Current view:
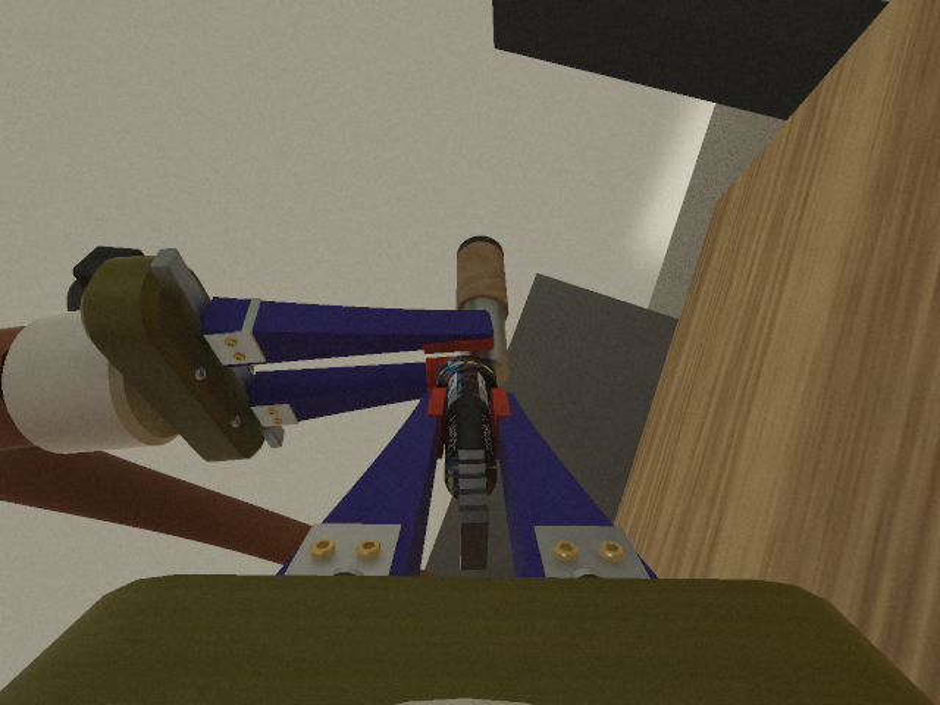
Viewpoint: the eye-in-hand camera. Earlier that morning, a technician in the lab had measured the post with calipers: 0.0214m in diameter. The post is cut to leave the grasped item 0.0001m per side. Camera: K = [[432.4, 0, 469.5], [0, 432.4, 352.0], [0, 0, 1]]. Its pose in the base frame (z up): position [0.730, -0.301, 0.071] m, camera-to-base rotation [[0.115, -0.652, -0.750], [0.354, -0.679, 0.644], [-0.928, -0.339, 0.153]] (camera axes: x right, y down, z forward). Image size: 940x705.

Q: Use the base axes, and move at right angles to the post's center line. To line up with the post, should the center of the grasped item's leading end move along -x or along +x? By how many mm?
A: -x, 0.1 mm

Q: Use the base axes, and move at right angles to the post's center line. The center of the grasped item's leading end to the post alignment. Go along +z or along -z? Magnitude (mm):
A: -z, 7.4 mm

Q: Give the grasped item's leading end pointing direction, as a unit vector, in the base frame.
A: [-0.24, 0.90, 0.35]

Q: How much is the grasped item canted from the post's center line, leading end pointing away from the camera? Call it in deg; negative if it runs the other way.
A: 14

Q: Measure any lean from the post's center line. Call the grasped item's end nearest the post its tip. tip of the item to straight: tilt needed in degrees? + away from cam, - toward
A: -14°

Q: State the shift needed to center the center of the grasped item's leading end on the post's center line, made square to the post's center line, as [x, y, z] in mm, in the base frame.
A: [-0.1, 2.9, -7.4]

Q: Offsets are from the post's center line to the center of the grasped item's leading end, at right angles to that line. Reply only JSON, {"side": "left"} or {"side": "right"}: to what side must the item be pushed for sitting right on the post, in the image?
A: {"side": "right"}

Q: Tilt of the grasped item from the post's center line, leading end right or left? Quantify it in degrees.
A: left, 2°

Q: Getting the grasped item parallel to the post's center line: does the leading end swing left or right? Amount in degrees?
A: right, 2°
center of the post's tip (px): [484, 374]
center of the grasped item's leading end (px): [466, 379]
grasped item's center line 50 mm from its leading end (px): [470, 473]
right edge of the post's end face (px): [509, 373]
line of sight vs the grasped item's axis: 39°
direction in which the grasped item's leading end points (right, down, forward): [-0.04, -0.58, 0.82]
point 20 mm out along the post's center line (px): [485, 413]
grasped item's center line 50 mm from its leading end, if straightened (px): [466, 492]
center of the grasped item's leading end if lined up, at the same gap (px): [484, 380]
